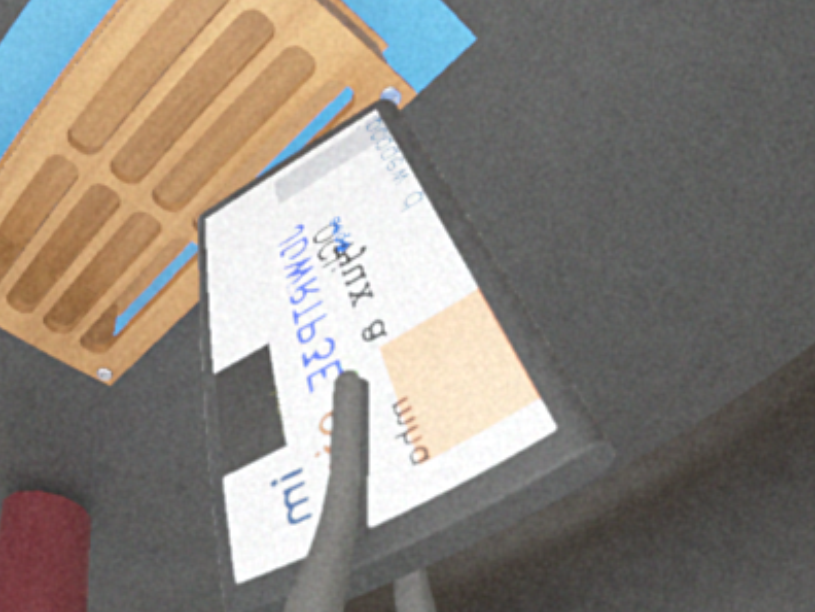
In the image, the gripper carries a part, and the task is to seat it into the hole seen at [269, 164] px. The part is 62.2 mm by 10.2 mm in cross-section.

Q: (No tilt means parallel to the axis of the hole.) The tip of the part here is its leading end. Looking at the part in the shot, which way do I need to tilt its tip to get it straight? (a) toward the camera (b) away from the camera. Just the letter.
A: a
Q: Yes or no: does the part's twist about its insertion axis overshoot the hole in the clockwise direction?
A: Yes
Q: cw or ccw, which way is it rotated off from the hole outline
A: cw
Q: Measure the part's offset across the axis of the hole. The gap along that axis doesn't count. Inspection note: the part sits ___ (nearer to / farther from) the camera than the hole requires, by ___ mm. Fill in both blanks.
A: Nearer to, 4.2 mm
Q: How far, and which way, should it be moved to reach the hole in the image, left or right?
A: 7.1 mm left
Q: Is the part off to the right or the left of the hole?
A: It's off to the right.
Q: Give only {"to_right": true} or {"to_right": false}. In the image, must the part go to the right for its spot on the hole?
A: {"to_right": false}
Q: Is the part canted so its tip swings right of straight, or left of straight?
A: Left
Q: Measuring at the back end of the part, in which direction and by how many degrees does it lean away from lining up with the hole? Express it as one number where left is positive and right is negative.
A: -3°
